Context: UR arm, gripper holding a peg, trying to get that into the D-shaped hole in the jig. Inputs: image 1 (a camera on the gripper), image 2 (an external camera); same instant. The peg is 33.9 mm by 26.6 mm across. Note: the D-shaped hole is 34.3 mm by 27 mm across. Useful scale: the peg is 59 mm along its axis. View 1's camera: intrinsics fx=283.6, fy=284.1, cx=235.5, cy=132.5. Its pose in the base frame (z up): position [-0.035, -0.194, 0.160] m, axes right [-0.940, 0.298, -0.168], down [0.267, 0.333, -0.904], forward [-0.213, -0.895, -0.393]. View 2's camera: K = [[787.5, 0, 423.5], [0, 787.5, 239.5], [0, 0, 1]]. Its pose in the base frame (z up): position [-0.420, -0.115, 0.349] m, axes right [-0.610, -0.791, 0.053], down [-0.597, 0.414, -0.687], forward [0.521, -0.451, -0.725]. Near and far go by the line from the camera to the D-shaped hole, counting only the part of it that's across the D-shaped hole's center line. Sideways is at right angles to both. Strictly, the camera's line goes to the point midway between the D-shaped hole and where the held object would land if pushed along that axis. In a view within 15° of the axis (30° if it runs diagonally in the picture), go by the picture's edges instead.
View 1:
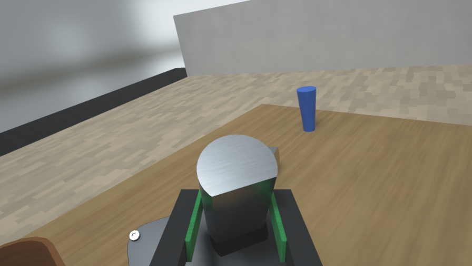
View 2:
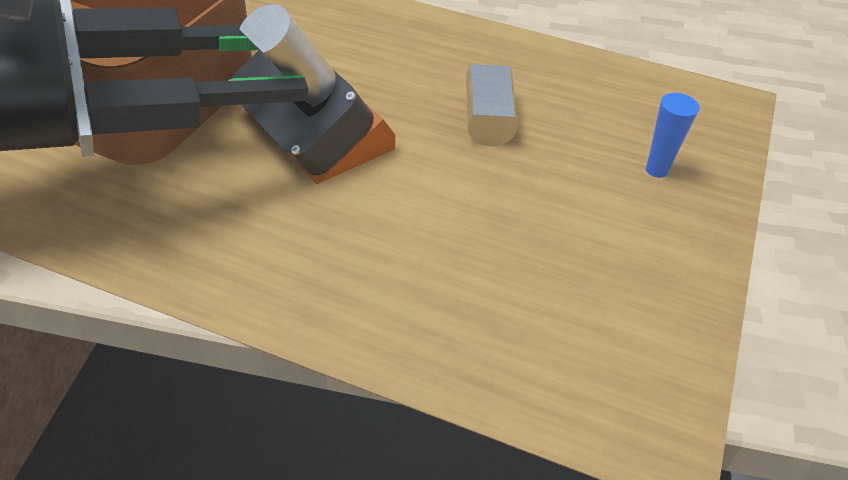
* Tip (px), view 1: (235,219)
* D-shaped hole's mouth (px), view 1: (238,231)
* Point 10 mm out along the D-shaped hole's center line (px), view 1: (238,225)
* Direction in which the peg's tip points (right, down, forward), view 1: [-0.02, 0.62, 0.79]
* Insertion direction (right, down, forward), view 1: [0.00, 0.61, 0.79]
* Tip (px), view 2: (311,85)
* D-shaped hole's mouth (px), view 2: (307,95)
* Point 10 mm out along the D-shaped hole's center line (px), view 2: (300,86)
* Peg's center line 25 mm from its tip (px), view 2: (292,62)
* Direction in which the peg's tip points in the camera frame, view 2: [0.35, 0.38, 0.86]
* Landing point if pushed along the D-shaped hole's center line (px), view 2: (314,88)
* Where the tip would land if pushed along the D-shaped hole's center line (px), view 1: (235,221)
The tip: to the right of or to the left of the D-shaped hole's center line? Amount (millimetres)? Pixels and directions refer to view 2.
Right, 6.0 mm
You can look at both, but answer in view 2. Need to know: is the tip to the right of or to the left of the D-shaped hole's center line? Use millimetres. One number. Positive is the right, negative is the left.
+6.0
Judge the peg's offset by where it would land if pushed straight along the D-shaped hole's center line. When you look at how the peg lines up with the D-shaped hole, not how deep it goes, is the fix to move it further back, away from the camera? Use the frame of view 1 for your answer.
No
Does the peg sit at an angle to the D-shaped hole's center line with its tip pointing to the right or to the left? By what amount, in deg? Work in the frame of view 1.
Left, 1°
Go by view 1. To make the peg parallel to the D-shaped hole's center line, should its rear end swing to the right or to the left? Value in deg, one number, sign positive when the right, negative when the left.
-1
